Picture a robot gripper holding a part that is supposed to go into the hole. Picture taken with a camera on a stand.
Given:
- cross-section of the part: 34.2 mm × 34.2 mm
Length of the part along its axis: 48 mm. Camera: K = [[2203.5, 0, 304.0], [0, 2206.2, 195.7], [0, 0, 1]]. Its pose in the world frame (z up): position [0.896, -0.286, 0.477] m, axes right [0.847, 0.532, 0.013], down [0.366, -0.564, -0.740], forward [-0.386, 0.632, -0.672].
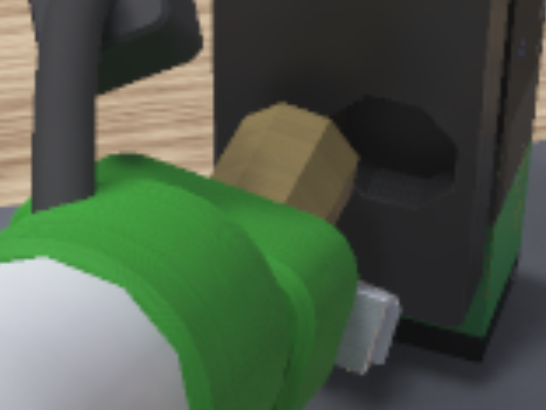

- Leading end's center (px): (298, 155)
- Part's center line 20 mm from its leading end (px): (273, 200)
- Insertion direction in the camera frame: [0.33, -0.63, 0.70]
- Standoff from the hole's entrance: 9.6 mm
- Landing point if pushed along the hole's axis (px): (309, 134)
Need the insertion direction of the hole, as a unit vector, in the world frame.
[-0.22, 0.98, 0.00]
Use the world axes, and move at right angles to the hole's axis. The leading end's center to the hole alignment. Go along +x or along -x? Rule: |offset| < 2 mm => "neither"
+x
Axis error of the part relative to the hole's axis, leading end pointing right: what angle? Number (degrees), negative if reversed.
0
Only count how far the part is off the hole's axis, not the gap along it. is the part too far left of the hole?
yes
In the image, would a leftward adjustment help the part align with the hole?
No
